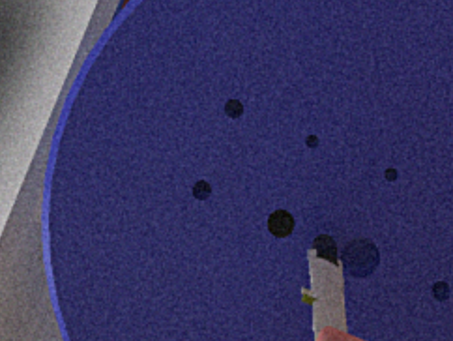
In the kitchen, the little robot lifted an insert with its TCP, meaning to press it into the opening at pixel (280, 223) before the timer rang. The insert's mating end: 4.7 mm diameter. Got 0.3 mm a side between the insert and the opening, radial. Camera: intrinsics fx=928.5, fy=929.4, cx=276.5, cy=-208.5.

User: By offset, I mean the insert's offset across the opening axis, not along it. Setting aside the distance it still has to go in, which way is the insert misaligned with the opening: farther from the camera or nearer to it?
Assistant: Farther

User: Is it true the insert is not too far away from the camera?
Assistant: No

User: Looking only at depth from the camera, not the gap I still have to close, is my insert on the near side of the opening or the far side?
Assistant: It's on the far side.

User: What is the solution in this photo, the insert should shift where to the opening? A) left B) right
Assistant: A

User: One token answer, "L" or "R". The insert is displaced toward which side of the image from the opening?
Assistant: R

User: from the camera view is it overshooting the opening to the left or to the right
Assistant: to the right

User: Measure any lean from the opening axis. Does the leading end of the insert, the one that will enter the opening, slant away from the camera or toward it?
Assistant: toward
